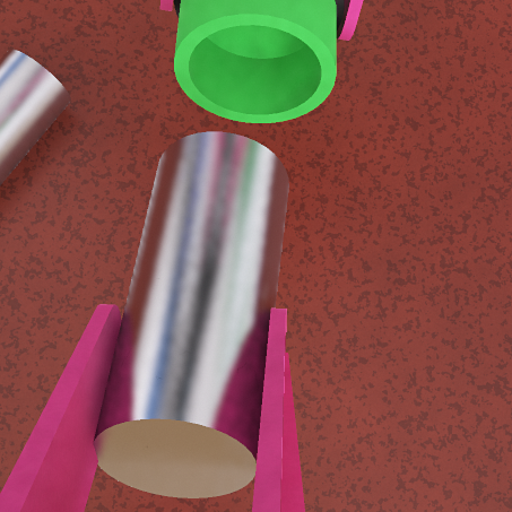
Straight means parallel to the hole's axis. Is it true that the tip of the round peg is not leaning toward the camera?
Yes
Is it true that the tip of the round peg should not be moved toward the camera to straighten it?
No
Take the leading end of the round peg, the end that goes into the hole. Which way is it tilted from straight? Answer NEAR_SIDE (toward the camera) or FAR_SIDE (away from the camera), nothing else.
FAR_SIDE
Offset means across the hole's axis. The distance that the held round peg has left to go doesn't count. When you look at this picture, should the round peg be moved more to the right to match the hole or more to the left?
right
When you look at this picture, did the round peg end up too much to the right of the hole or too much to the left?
left
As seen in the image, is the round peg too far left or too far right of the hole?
Too far left
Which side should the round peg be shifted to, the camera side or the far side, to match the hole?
The camera side, 3.5 mm.
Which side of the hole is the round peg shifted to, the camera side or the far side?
The far side, 3.5 mm.
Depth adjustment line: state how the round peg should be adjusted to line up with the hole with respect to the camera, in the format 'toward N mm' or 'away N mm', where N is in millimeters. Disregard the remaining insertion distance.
toward 3.5 mm
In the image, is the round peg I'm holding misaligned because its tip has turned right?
Yes
